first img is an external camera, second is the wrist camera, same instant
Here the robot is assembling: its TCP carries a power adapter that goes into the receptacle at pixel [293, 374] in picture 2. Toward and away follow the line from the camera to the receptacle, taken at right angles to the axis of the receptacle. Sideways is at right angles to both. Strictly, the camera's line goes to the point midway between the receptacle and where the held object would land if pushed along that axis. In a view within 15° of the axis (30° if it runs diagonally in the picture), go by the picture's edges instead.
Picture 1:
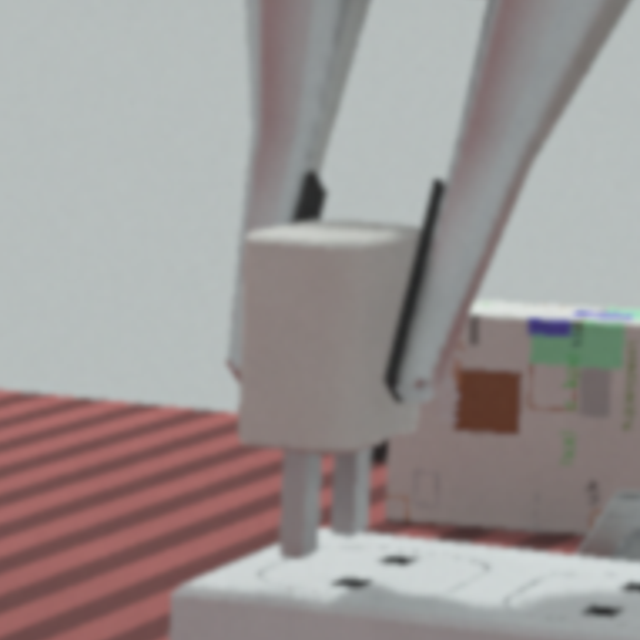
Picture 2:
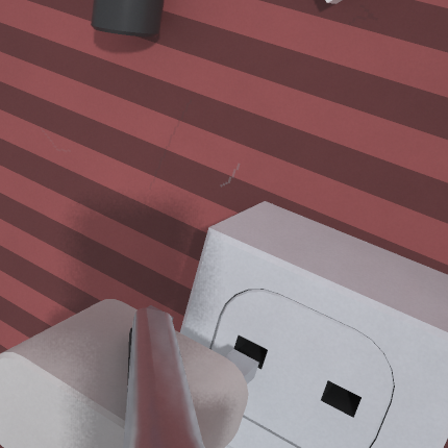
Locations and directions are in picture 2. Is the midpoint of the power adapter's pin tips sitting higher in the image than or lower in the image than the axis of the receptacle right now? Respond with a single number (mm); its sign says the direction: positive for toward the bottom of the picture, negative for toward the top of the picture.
-18.8

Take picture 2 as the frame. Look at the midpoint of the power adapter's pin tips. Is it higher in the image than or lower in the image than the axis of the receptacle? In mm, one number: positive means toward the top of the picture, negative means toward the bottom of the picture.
18.8

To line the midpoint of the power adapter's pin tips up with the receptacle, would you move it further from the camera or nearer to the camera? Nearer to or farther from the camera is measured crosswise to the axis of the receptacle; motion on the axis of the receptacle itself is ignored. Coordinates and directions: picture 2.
Nearer

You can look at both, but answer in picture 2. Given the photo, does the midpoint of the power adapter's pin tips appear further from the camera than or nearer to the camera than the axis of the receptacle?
Further

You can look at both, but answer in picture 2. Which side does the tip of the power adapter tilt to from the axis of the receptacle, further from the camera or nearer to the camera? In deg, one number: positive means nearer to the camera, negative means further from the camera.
0

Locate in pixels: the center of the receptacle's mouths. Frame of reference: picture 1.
[375, 571]

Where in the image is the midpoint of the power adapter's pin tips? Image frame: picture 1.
[324, 544]

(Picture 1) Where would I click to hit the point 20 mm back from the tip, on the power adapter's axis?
[329, 418]

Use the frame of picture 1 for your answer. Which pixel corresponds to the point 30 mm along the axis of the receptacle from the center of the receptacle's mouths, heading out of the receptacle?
[382, 388]

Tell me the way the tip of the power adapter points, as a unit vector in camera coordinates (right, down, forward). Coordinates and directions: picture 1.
[-0.04, 1.00, 0.09]

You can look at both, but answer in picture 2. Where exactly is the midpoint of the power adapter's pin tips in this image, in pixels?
[201, 339]

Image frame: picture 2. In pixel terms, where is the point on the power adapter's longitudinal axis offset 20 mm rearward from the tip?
[155, 373]

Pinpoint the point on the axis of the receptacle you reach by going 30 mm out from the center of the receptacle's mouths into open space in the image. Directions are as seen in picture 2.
[236, 436]

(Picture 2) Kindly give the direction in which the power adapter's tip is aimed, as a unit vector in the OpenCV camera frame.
[0.54, -0.19, 0.82]

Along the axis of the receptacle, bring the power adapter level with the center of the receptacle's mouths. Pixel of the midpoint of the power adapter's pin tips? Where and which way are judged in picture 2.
[216, 328]

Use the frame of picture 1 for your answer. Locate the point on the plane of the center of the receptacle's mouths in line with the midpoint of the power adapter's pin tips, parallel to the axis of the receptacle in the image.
[322, 591]

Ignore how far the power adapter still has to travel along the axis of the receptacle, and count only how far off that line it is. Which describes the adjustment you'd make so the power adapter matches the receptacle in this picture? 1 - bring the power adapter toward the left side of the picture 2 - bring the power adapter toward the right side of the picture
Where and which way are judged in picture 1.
2

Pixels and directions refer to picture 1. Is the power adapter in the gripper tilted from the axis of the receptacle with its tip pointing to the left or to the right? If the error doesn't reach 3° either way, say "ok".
ok
